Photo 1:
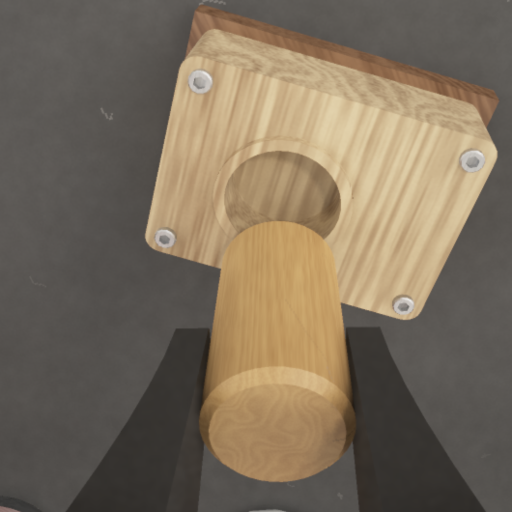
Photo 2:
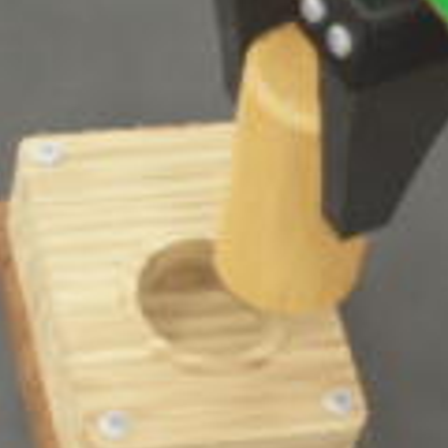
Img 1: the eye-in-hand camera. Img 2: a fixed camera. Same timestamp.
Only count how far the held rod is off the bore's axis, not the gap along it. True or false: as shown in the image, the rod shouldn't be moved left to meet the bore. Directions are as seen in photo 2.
False
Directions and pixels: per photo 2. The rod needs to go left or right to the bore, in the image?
Left
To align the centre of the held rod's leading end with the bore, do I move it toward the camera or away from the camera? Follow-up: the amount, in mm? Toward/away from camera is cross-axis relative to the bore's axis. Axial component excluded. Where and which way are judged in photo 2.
toward, 10.9 mm
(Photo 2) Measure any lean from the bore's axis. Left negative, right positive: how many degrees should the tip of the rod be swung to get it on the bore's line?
-4°
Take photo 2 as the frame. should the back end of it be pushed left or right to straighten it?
right
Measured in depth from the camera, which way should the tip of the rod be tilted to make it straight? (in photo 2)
Away from the camera
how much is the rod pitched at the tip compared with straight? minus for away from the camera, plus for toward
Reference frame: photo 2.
+3°
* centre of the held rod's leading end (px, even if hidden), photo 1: (278, 265)
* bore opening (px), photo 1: (282, 203)
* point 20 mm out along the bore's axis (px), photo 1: (274, 249)
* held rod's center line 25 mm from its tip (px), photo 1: (278, 330)
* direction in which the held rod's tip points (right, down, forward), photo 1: [0.02, -0.44, 0.90]
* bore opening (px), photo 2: (208, 297)
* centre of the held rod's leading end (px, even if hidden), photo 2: (284, 265)
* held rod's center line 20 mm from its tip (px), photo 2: (299, 195)
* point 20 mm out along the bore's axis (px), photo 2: (227, 234)
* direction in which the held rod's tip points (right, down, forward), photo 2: [-0.08, 0.53, 0.84]
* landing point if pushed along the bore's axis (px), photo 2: (281, 274)
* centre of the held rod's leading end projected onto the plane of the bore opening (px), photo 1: (279, 258)
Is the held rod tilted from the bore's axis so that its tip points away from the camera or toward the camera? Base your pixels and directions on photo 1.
away
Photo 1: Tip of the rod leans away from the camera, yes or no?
Yes
